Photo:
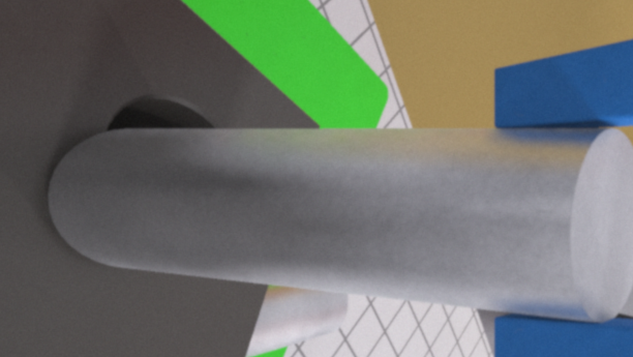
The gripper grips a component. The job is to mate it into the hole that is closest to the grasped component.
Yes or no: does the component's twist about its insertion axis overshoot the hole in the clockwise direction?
No

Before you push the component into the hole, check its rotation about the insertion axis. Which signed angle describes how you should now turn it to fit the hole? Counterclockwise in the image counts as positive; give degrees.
-23°

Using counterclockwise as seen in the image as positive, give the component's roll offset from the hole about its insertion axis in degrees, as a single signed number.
23

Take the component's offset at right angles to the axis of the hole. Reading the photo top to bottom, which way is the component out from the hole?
Toward the bottom

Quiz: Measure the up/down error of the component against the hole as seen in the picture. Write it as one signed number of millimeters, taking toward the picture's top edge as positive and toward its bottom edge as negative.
-6.4 mm

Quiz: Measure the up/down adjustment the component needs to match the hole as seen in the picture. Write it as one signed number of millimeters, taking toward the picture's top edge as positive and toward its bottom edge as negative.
+6.4 mm

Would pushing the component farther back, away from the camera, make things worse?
No

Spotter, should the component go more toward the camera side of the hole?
No
